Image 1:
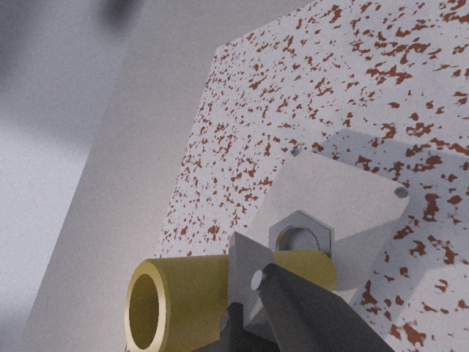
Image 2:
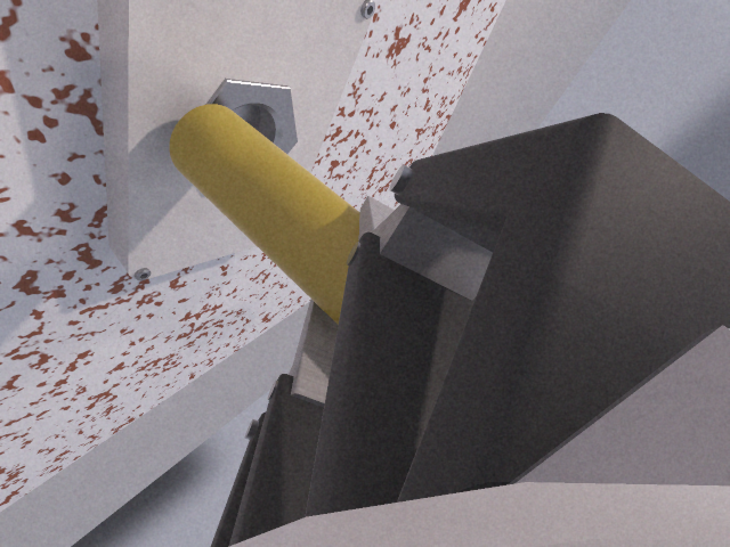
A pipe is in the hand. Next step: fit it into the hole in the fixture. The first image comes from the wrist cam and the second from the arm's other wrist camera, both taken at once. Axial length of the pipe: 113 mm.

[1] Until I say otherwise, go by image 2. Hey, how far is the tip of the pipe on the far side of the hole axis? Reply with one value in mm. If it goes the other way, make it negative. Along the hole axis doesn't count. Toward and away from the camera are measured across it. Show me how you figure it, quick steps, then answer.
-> Image 2: leading end at (209, 144), hole at (247, 143)
Image 1: leading end at (314, 272), hole at (296, 248)
Let g be the gap along the axis, d the offset away from image 2's camera, and s the offset to the right in image 2
s ≈ -10.5 mm
In image 2 it looks -8.2 mm out along the axis: 0.74 g + 0.67 d + 0.03 s = -8.2
In image 1 it looks 13.4 mm across the axis (down is positive): -0.94 d + 0.33 s = 13.4
Solving: g = 5.6 mm, d = -17.9 mm
Final answer: -17.9
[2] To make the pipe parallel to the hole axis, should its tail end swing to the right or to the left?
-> Left
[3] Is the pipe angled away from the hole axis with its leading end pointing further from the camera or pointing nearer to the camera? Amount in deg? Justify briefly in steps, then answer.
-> If it were straight, the pipe would be seen about 45° from end-on
It's seen about 42° from end-on
Its tail end leans 45 - 42 = 3° nearer to the camera, so its leading end points further from the camera
Final answer: Further, 3 degrees
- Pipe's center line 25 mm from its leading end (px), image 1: (294, 276)
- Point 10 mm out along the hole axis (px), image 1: (289, 247)
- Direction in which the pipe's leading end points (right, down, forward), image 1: [0.70, 0.20, 0.69]
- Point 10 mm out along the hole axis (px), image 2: (262, 158)
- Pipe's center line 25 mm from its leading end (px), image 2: (253, 182)
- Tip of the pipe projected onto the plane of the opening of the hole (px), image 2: (201, 135)
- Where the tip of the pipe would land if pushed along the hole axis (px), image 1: (317, 272)
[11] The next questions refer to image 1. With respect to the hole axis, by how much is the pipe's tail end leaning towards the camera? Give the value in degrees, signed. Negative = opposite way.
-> -4
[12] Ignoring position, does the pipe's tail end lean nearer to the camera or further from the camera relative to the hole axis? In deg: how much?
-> Further, 4 degrees
